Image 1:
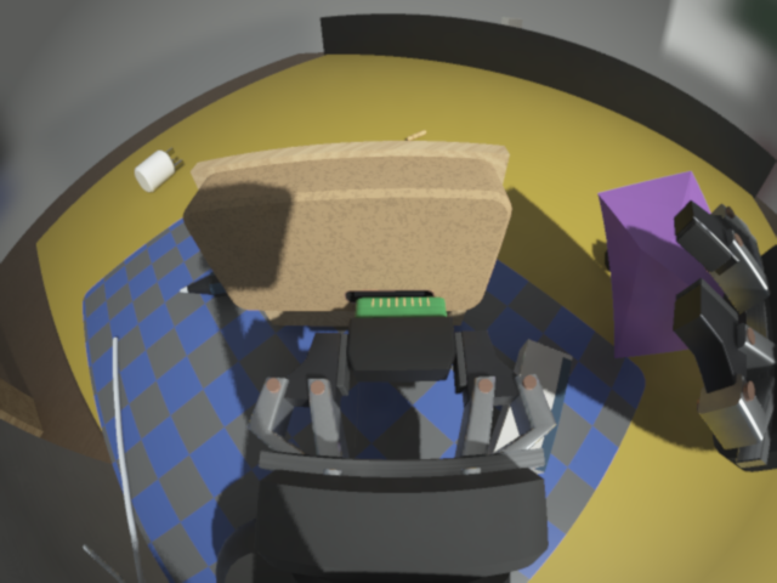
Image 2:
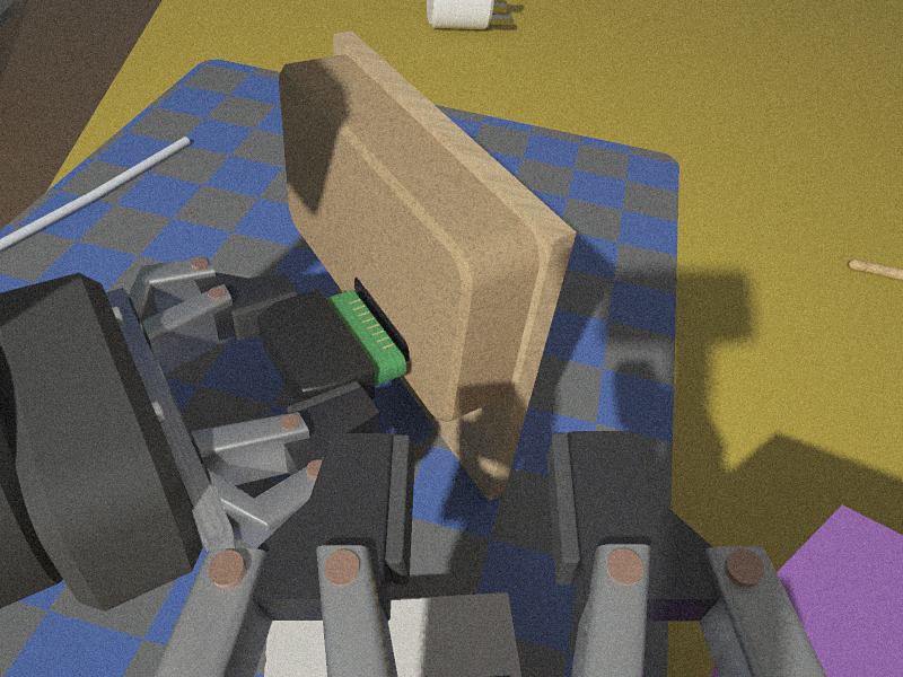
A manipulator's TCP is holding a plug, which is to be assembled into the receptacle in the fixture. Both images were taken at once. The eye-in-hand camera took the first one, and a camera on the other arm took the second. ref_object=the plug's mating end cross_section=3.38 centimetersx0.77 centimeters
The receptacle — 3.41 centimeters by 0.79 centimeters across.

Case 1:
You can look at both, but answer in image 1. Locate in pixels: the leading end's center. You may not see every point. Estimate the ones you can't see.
x=400, y=303

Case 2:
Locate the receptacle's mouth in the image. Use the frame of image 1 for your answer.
x=389, y=296

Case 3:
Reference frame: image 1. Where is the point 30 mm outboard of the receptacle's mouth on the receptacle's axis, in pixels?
x=388, y=369

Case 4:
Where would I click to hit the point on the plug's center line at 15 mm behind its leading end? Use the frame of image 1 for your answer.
x=401, y=338

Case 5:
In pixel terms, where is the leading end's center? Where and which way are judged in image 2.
x=377, y=330

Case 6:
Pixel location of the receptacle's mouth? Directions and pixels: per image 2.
x=380, y=318

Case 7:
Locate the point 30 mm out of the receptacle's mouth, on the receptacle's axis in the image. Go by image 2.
x=283, y=351

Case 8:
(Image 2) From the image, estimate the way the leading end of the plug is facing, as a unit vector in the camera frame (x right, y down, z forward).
[0.84, -0.33, 0.42]

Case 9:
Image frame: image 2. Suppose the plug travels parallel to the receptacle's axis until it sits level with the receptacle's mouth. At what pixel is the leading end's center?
x=387, y=326

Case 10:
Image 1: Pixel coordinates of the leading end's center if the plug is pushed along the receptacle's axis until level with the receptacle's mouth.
x=400, y=296

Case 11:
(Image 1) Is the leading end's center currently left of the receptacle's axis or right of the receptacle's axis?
Right

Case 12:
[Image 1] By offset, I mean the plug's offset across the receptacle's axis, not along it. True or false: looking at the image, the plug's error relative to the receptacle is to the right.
True

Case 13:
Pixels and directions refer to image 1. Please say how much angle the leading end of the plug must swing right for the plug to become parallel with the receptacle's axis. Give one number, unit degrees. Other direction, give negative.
0

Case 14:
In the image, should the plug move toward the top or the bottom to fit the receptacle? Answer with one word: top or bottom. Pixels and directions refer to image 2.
top
